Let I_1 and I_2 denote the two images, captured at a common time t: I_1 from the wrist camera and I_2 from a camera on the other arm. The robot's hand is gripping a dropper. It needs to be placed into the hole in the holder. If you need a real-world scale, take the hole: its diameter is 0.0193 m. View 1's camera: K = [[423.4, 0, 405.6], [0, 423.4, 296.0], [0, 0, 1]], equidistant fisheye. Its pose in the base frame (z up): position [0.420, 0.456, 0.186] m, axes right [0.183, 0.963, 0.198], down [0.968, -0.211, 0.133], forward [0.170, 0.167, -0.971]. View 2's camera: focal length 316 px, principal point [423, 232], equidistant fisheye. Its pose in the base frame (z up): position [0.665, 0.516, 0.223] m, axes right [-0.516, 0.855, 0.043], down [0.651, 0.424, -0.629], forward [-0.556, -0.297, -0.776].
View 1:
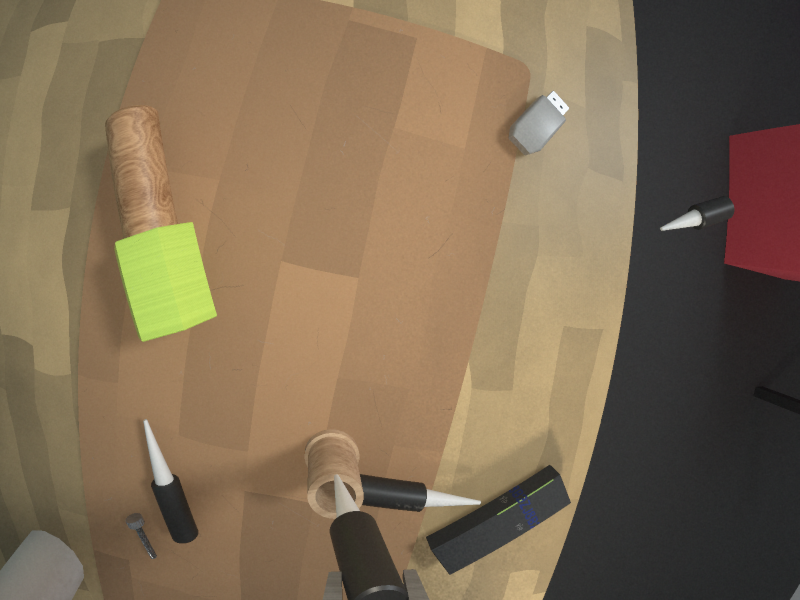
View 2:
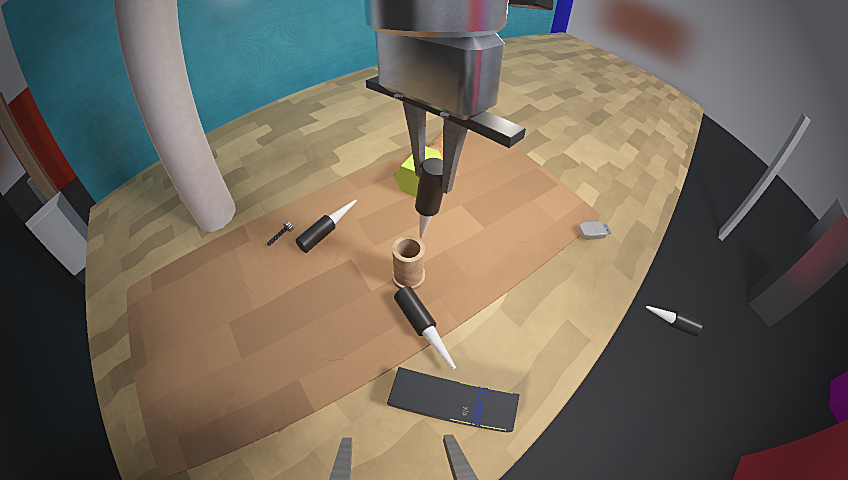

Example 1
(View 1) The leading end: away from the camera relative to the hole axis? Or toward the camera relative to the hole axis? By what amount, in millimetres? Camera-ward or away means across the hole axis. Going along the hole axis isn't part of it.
toward, 14 mm
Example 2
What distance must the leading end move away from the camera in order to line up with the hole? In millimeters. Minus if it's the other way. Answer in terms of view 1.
14
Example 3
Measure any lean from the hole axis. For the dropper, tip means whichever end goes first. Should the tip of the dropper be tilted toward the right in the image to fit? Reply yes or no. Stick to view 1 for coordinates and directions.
yes
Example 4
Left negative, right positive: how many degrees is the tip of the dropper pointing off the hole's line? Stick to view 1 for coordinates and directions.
-6°
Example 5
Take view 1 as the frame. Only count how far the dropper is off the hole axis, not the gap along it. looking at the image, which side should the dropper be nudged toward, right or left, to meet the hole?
left
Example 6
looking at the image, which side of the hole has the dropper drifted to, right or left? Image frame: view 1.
right
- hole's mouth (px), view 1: [335, 497]
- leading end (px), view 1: [336, 476]
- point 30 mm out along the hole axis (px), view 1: [339, 536]
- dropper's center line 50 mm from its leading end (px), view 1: [359, 546]
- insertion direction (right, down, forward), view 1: [-0.20, -0.13, 0.97]
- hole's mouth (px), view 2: [408, 248]
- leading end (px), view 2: [421, 237]
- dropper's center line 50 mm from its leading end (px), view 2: [429, 197]
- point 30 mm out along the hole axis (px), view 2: [408, 224]
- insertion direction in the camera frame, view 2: [-0.04, 0.63, 0.78]
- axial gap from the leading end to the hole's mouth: 3 mm
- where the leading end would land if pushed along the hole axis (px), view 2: [421, 239]
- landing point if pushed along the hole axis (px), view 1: [336, 473]
